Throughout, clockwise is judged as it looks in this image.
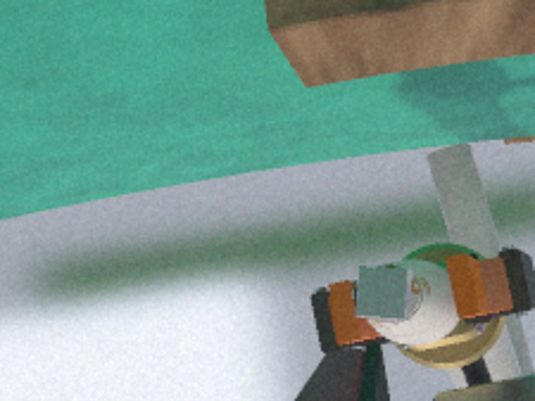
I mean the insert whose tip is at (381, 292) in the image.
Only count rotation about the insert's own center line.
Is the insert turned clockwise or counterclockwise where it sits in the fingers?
Clockwise

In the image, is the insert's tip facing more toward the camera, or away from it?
Toward

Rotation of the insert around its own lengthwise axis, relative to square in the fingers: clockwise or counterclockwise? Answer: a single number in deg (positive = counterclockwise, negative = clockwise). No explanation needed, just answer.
-16
